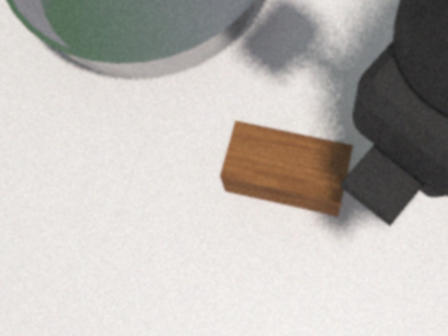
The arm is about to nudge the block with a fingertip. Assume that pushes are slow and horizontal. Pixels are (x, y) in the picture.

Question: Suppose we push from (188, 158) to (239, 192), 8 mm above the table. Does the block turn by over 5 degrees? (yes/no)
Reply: yes
